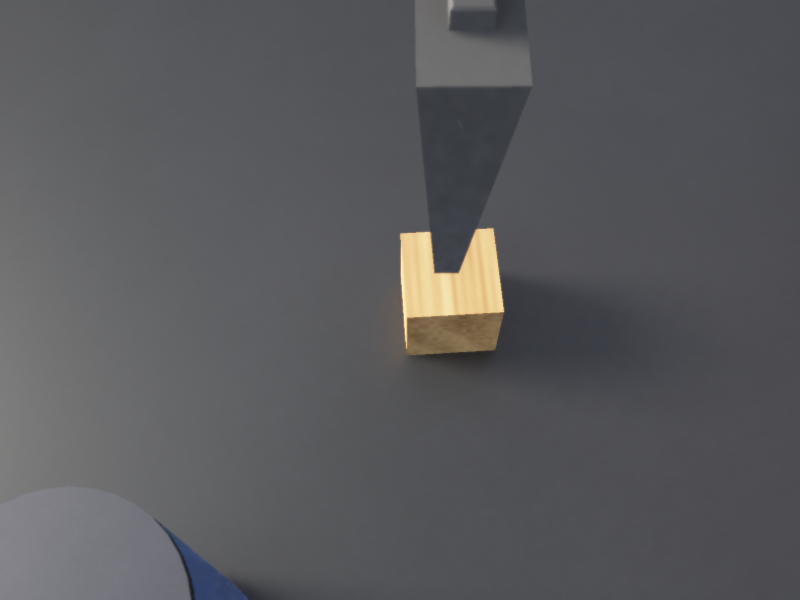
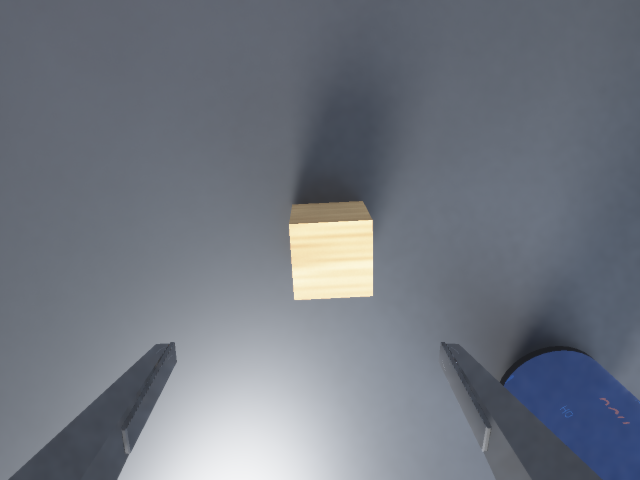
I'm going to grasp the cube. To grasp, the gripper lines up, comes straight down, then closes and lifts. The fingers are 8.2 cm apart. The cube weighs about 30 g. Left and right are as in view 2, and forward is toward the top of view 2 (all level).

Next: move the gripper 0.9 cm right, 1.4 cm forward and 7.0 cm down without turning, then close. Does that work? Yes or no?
Yes
